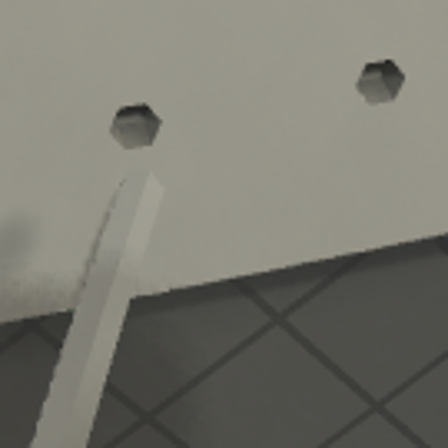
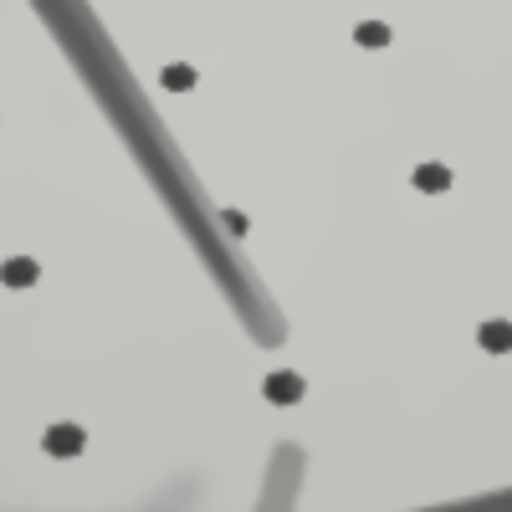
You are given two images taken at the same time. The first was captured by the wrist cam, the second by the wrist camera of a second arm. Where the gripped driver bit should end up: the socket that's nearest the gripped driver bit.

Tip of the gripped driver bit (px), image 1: x=141, y=188
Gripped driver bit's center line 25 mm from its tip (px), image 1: x=74, y=393
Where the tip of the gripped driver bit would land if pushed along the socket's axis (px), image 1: x=124, y=133
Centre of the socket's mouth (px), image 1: x=135, y=126
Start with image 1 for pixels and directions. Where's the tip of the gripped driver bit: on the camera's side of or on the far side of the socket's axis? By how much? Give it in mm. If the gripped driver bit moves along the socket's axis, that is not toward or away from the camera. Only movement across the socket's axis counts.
Far side, 0.3 mm
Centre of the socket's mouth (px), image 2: x=283, y=387
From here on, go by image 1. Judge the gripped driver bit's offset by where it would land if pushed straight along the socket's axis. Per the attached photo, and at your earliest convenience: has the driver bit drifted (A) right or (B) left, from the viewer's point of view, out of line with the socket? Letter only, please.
B
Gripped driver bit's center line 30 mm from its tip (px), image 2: x=125, y=106
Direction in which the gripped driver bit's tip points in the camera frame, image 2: [0.35, 0.49, 0.80]
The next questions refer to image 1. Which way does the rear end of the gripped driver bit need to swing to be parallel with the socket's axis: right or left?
Right
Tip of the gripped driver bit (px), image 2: x=272, y=335
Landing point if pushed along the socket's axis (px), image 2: x=274, y=393
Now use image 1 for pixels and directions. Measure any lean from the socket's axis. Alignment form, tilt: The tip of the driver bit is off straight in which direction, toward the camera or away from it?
The tip is off straight by 6° away from the camera.
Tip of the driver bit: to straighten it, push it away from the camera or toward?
Toward
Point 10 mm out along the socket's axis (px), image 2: x=281, y=316
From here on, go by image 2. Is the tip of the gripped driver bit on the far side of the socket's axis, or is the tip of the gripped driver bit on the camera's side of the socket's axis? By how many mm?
Camera's side, 0.6 mm
